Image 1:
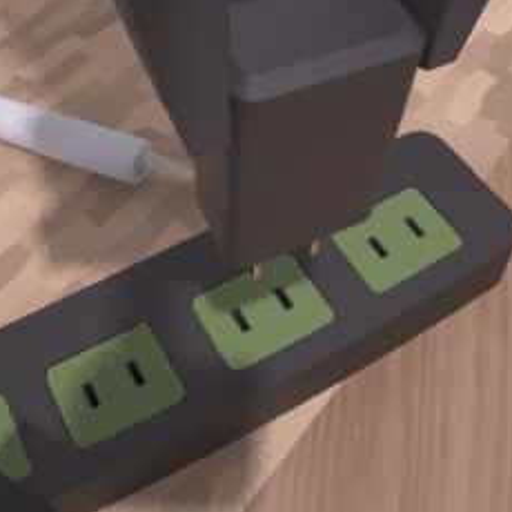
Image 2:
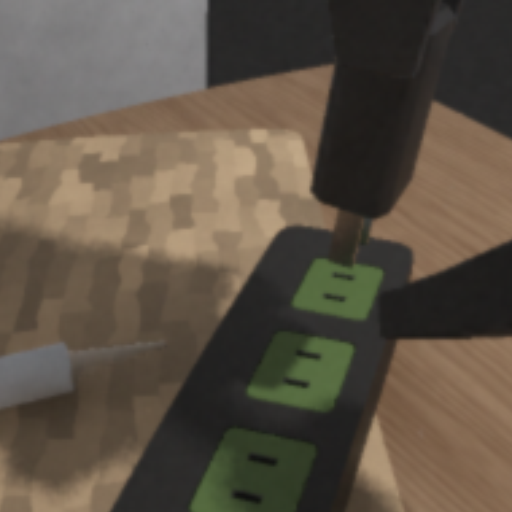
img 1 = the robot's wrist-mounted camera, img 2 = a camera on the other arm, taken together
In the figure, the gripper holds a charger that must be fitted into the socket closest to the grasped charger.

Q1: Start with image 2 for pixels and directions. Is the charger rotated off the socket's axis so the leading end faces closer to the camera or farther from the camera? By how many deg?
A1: closer, 1°
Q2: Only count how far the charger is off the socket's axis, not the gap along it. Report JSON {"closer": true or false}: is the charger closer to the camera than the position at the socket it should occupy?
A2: {"closer": true}
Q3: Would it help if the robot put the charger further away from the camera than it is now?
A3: Yes
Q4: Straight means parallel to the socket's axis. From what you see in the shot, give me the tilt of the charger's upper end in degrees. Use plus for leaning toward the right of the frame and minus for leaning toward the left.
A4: 7°
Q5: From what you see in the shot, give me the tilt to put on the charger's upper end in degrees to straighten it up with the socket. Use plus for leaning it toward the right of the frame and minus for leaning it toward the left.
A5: -7°
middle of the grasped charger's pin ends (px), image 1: (278, 254)
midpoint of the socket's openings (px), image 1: (261, 308)
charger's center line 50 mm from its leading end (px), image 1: (300, 87)
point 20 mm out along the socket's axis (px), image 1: (257, 268)
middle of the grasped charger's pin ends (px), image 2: (348, 252)
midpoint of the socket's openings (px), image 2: (302, 368)
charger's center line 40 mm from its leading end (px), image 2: (381, 104)
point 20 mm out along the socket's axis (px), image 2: (303, 311)
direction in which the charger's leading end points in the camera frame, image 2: [-0.24, 0.79, 0.57]
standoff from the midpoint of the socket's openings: 40.7 mm
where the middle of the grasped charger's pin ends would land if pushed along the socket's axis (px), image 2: (340, 375)
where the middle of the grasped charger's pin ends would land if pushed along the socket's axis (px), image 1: (284, 341)
